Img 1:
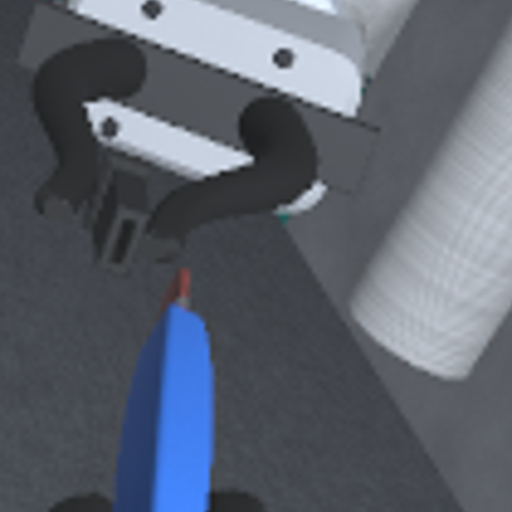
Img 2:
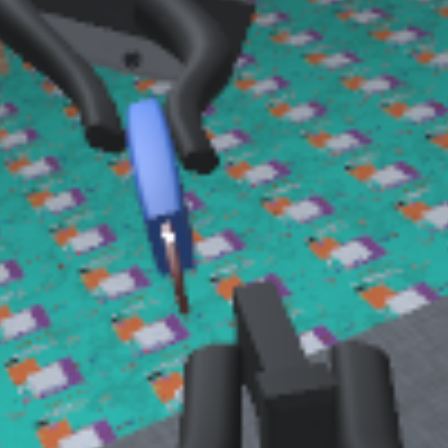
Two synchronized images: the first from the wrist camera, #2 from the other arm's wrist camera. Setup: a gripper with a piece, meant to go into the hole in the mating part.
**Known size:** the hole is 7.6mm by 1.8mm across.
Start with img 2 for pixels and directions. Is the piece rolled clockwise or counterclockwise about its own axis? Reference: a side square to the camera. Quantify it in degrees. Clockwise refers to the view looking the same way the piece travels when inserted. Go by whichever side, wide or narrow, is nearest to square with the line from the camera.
2° clockwise
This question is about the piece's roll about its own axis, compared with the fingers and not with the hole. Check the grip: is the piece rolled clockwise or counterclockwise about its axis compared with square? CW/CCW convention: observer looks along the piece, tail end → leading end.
clockwise
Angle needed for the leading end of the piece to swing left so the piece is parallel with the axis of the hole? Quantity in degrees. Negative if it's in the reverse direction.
-3
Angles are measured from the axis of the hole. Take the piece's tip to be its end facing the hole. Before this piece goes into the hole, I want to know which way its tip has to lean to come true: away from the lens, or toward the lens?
Away from the lens
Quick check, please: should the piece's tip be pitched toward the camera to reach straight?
No
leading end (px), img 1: (175, 278)
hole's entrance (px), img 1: (122, 243)
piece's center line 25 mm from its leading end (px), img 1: (169, 362)
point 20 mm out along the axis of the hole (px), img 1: (128, 294)
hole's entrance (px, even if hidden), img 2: (254, 317)
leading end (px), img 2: (182, 302)
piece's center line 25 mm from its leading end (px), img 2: (167, 225)
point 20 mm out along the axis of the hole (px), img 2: (223, 239)
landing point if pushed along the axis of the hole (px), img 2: (191, 331)
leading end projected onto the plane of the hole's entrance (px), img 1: (172, 262)
